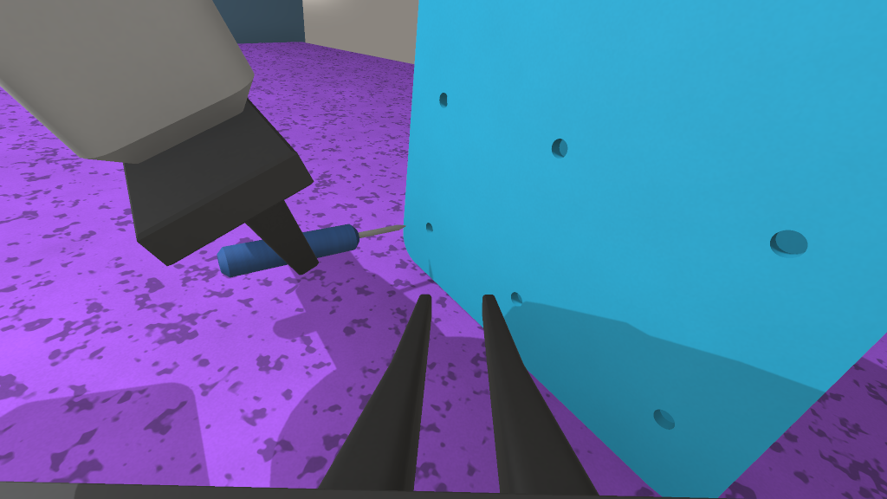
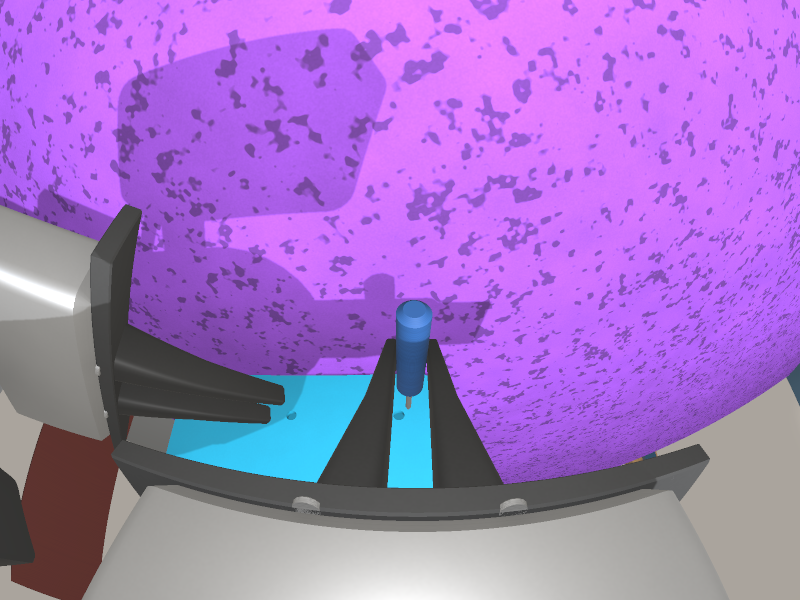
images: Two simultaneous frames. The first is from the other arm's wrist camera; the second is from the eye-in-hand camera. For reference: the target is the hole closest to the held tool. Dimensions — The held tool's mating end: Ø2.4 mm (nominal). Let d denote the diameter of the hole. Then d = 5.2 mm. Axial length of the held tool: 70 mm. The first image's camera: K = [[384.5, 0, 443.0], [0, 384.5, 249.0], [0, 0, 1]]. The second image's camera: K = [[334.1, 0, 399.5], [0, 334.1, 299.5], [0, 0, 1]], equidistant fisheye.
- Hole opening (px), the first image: (429, 228)
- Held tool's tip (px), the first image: (405, 225)
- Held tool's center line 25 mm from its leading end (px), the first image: (349, 237)
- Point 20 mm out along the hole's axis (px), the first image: (388, 239)
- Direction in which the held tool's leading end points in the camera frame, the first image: [0.81, -0.21, 0.54]
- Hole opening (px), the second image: (398, 415)
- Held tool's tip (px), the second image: (408, 409)
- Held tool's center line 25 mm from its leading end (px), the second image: (409, 384)
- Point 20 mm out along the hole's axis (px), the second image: (397, 396)
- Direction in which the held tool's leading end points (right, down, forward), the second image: [-0.01, 0.67, 0.75]
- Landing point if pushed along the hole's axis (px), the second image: (408, 417)
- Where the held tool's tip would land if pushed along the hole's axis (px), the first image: (424, 221)
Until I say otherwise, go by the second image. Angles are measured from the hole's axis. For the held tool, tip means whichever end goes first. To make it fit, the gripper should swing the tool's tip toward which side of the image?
Right
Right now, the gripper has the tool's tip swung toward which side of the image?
Left
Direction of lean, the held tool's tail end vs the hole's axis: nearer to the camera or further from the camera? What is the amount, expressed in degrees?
Nearer, 1.3 deg
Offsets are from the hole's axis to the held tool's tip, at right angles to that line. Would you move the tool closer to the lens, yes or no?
No
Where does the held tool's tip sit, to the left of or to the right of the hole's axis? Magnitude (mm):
Right, 4.4 mm
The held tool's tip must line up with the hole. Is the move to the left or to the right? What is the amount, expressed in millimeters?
Left, 4.4 mm
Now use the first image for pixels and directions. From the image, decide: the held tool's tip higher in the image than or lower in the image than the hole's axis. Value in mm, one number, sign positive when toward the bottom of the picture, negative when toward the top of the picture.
-3.5
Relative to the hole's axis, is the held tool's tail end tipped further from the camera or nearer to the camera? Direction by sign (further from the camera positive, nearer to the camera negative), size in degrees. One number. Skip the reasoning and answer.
0.6
